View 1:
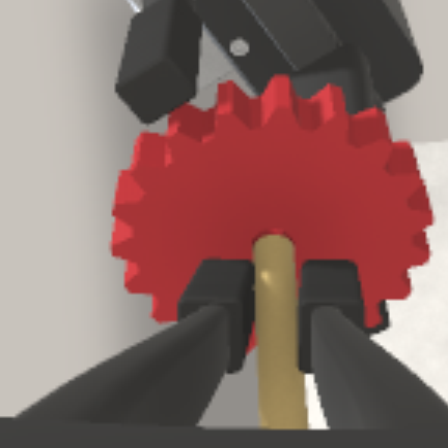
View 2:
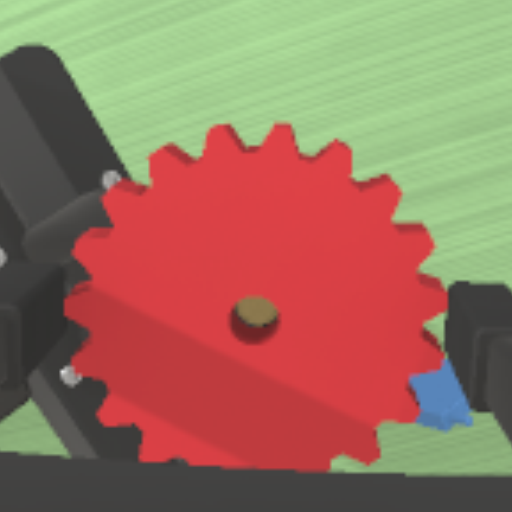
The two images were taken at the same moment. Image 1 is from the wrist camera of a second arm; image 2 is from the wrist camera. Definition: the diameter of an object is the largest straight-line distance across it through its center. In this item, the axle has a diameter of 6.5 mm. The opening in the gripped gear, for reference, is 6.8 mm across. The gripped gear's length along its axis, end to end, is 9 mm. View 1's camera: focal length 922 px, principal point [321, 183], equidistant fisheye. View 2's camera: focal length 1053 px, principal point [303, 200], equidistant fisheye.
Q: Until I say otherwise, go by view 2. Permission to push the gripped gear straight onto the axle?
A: Yes. It's lined up and straight, so slide it straight on.
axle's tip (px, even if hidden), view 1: [273, 247]
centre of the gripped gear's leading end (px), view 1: [272, 245]
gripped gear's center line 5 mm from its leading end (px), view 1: [271, 226]
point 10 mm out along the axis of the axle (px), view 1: [271, 208]
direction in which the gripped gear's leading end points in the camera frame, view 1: [0.07, 0.59, -0.80]
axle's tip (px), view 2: [257, 304]
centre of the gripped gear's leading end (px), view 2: [257, 304]
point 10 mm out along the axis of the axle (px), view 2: [253, 322]
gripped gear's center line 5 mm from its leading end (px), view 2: [255, 313]
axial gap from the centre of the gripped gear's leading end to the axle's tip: 0.4 mm
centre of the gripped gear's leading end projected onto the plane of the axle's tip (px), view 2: [257, 303]
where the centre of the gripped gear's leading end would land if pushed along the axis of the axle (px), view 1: [272, 247]
